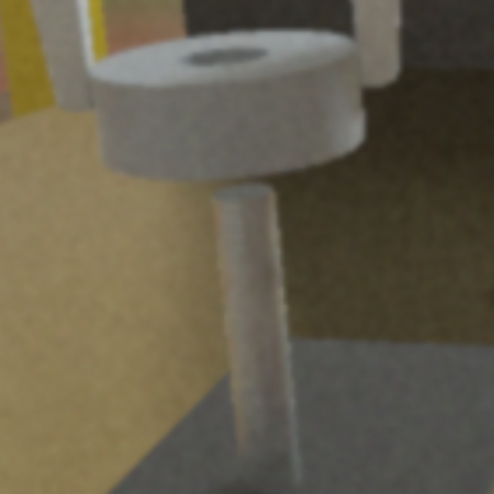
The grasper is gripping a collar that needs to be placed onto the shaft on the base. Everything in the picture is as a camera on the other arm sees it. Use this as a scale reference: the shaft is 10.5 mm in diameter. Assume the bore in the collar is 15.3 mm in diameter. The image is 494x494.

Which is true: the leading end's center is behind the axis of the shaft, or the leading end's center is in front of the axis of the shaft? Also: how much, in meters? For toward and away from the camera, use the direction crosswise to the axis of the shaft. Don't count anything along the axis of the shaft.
Unclear from this view: somewhere between 0.002 m in front and 0.008 m behind. A closer look or another angle would help.
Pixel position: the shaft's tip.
(242,192)
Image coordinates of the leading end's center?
(232,147)
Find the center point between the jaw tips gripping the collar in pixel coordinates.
(227,96)
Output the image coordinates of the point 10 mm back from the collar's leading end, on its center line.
(226,88)
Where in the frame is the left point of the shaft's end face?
(212,195)
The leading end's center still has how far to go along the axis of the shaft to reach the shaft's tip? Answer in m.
0.008 m
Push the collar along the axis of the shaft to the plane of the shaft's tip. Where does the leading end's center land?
(236,193)
